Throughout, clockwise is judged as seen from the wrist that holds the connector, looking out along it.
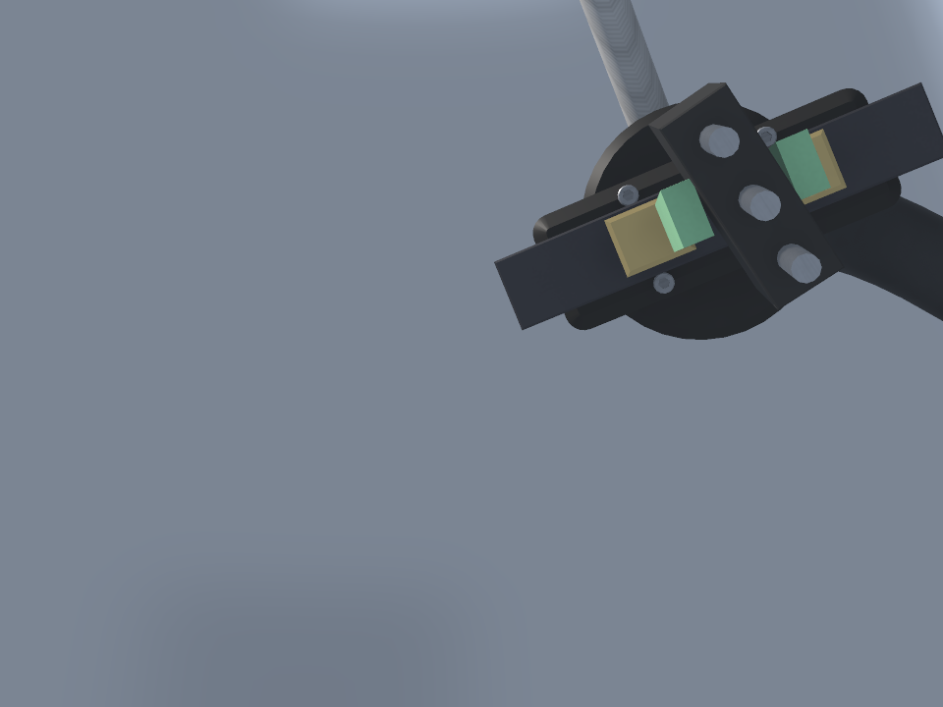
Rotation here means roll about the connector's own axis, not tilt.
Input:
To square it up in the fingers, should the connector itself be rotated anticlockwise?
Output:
yes
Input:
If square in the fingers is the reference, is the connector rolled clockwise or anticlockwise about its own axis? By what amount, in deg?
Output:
clockwise, 12°
